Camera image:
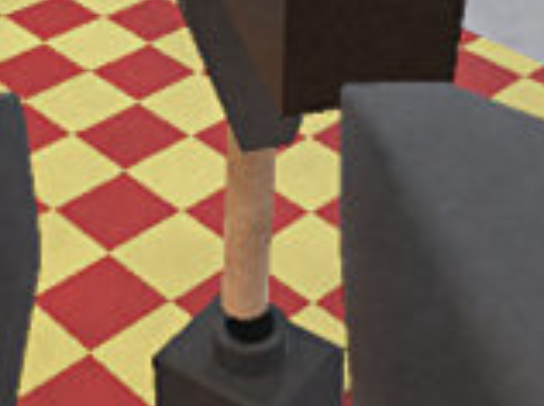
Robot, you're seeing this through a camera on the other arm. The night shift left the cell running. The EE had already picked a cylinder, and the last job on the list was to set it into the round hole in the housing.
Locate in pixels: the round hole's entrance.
[250, 324]
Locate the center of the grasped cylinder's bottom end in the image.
[244, 302]
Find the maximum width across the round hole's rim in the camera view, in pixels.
49 px
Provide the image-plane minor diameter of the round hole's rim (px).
35 px
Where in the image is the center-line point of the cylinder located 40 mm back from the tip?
[250, 186]
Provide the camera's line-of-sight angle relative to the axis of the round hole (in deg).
45°
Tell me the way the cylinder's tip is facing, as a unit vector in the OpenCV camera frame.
[-0.05, 0.82, 0.56]
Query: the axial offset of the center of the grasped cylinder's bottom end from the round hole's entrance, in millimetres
8.9 mm
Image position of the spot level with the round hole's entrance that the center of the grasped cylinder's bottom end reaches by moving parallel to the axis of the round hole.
[245, 325]
